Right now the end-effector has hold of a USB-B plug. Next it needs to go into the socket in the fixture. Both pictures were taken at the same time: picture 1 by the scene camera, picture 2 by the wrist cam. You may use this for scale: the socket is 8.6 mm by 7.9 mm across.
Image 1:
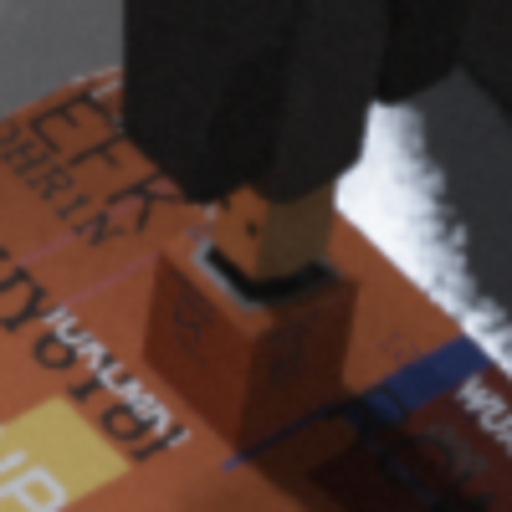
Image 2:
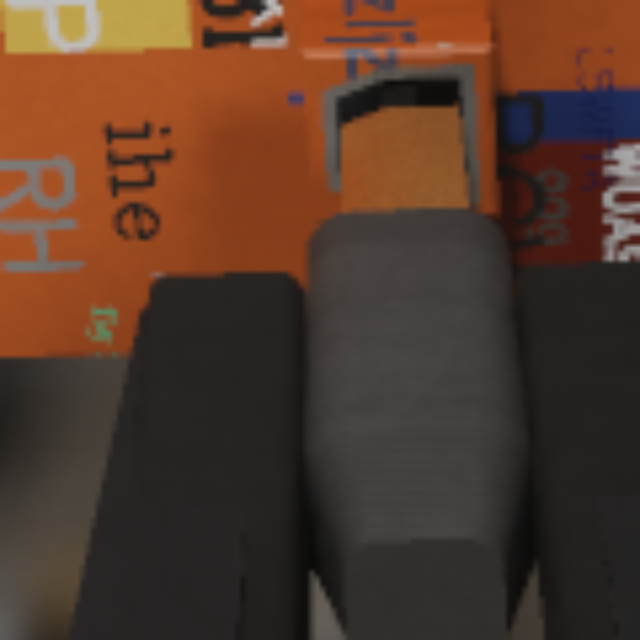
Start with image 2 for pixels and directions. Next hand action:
It's lined up and straight, so slide it straight in.
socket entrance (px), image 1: (260, 261)
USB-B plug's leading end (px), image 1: (263, 243)
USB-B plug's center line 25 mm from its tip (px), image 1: (300, 39)
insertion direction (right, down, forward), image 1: [-0.19, 0.60, 0.78]
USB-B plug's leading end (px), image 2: (401, 160)
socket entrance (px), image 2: (400, 137)
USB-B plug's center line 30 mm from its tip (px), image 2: (421, 527)
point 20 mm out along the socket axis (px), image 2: (412, 355)
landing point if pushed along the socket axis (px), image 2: (400, 137)
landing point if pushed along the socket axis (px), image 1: (260, 261)
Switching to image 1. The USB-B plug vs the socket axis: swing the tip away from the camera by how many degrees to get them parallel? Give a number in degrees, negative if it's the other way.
0.0
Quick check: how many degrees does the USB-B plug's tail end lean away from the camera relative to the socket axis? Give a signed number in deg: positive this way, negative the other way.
0.0
